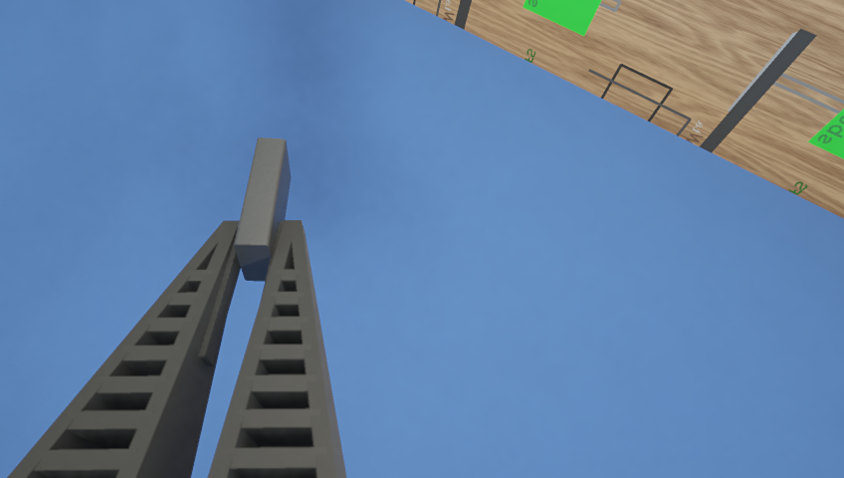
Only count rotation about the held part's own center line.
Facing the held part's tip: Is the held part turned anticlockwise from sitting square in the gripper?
yes
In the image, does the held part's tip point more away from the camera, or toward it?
away
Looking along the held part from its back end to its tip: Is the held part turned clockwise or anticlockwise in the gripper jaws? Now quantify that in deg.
7° clockwise
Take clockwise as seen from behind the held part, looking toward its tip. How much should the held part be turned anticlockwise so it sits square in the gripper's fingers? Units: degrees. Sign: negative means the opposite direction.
7
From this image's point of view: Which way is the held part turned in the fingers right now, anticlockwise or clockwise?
clockwise
